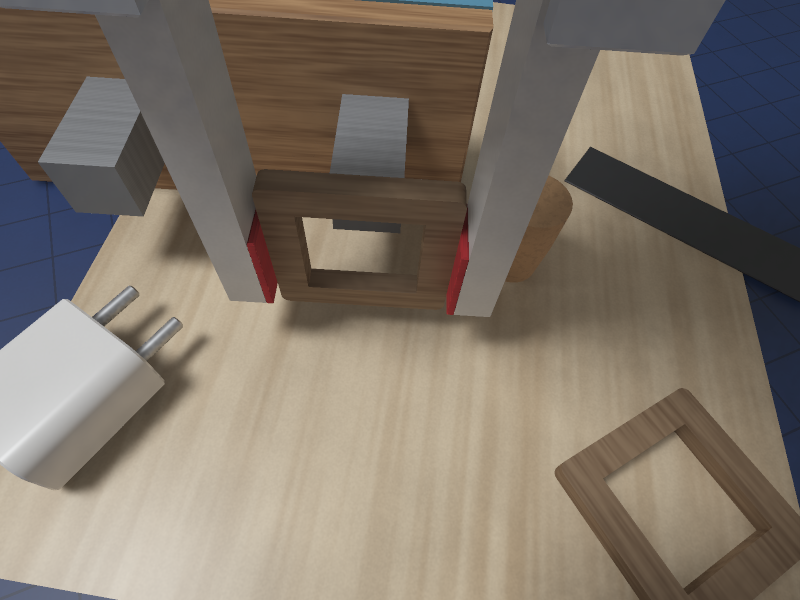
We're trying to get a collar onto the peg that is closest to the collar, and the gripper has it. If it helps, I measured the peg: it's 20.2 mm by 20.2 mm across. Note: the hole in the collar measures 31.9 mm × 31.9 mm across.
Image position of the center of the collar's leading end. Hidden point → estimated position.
[363, 239]
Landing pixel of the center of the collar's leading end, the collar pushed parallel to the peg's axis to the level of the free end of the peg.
[366, 211]
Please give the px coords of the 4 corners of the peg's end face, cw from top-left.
[328, 181], [403, 186], [400, 233], [333, 229]
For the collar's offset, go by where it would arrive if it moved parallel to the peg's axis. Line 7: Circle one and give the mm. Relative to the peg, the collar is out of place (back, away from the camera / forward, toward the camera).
Back, away from the camera, 1.0 mm
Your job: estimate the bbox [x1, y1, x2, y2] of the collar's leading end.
[255, 167, 467, 292]
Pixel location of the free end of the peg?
[366, 208]
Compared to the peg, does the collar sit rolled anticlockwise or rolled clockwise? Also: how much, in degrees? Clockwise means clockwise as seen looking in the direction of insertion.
0°
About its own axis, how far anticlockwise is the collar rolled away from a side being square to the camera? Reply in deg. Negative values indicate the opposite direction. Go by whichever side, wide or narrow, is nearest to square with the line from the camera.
4
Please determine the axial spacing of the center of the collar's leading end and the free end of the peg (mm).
10.0
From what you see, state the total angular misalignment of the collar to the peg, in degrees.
0
